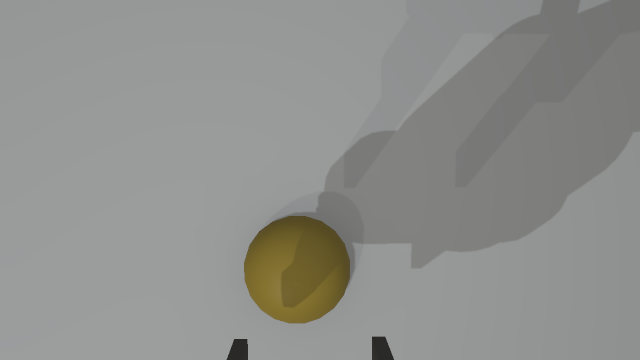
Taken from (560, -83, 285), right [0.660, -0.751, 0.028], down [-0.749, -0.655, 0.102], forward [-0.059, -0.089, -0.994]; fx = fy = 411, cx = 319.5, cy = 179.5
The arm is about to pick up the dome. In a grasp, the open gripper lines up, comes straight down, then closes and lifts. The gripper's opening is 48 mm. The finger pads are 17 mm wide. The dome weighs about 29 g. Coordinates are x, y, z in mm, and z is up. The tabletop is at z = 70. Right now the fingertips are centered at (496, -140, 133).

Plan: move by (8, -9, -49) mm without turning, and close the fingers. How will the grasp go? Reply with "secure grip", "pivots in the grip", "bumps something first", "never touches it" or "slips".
bumps something first

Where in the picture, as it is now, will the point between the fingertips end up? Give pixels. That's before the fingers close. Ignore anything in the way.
(332, 306)
